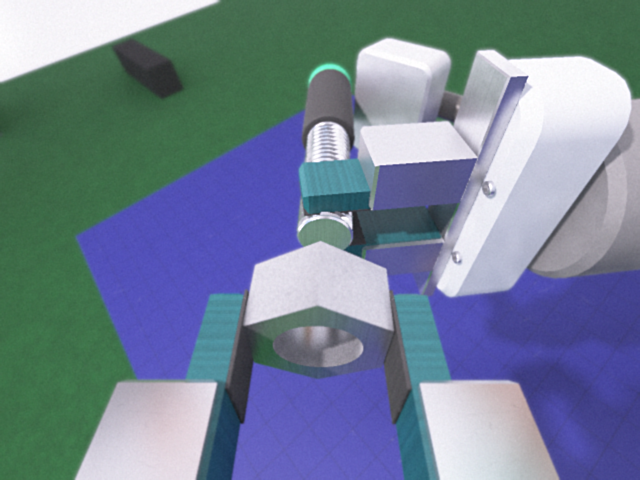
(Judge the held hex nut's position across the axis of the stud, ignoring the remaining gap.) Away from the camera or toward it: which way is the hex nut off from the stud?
toward
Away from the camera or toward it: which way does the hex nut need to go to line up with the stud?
away
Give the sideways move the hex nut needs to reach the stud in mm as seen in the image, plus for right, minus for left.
+0.8 mm
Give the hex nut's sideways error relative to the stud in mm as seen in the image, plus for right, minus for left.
-0.8 mm
